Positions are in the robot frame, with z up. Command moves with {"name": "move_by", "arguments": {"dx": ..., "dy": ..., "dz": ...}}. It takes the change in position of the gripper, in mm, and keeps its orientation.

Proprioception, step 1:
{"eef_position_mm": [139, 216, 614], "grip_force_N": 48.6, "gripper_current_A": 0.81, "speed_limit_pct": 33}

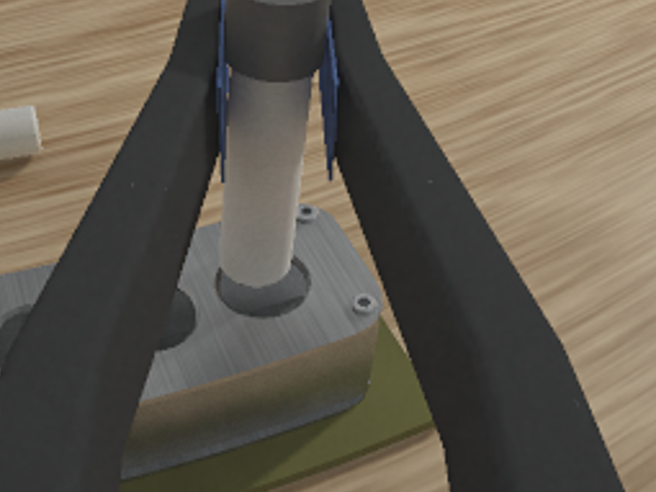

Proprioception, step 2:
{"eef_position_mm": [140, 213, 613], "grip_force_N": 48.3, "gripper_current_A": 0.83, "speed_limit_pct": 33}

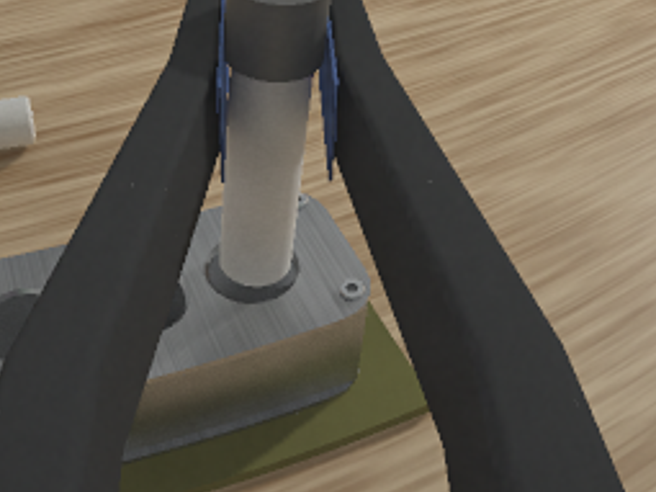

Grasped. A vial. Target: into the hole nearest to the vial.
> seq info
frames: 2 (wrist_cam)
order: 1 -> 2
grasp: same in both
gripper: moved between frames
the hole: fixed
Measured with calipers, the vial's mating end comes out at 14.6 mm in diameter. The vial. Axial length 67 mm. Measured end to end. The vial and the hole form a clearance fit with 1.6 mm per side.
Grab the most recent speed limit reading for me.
33%

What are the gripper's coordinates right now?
[140, 213, 613]
